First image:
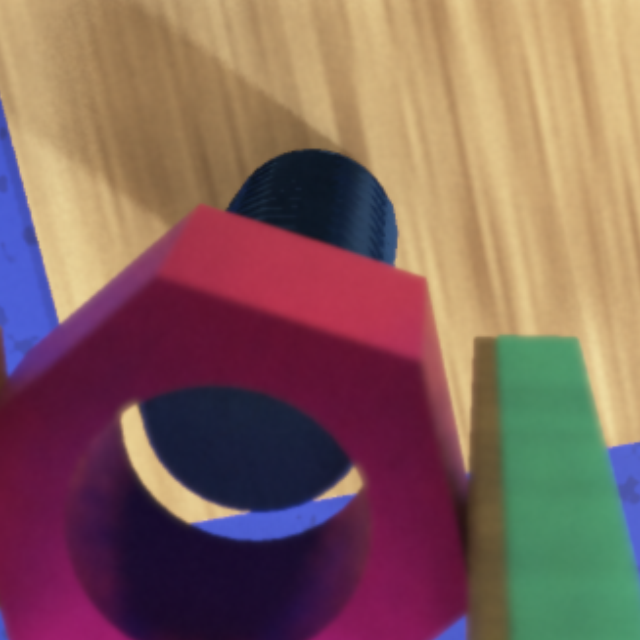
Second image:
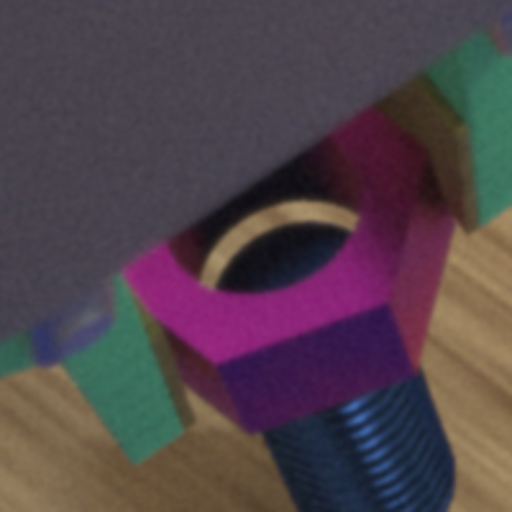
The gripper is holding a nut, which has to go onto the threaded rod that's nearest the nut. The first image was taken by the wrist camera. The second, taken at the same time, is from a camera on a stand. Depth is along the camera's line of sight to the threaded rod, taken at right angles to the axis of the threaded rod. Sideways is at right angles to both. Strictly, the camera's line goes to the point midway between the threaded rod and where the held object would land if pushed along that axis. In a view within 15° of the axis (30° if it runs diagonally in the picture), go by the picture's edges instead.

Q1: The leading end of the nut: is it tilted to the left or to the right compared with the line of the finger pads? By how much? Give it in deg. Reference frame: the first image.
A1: 0°
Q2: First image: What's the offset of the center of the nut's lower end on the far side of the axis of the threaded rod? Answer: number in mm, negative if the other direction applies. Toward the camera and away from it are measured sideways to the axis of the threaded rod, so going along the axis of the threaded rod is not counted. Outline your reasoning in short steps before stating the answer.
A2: The first image: leading end at [252, 420], threaded rod at [256, 408]
The second image: leading end at [294, 284], threaded rod at [298, 294]
Let g be the gap along the axis, d the offset away from the first image's camera, and s the offset to the right in the first image
s ≈ 0.0 mm
In the first image it looks 0.8 mm out along the axis: 0.43 g + 0.9 d = 0.8
In the second image it looks 0.9 mm out along the axis: 0.52 g - 0.86 d - 0.04 s = 0.9
Solving: g = 1.8 mm, d = 0.0 mm
Answer: 0.0
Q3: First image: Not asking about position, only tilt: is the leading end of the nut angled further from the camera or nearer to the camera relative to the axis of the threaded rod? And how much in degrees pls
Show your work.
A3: If it were straight, the nut would be seen about 26° from end-on
It's seen about 26° from end-on
Its tail end leans 26 - 26 = 0°
Answer: 0°
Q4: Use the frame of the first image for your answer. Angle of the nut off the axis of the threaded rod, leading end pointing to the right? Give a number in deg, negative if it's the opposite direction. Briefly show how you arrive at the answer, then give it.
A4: Leading end at [252, 420]
10 mm back along its center line: [228, 496]
If it were straight, that would be at [228, 496]
The difference has a component of 0.2 px to the left
At about 17.56 px/mm, that's 0.2 / 17.56 = 0.0 mm
Its tail end leans asin(0.0 / 10) = 0° that way
Answer: 0
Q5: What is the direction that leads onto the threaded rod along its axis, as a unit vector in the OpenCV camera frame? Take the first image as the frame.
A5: [-0.01, -0.19, 0.98]
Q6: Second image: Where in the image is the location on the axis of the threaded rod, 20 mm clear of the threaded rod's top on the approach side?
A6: [250, 179]
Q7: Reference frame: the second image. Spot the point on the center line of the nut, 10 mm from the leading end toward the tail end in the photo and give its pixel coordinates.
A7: [270, 228]
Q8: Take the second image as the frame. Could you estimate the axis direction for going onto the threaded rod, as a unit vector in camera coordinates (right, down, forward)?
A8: [0.04, 0.56, 0.83]
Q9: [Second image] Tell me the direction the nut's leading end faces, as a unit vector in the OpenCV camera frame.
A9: [0.04, 0.56, 0.83]
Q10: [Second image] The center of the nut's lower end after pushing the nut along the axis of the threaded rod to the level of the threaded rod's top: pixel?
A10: [298, 294]
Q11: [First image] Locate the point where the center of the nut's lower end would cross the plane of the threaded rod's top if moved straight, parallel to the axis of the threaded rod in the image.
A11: [256, 408]
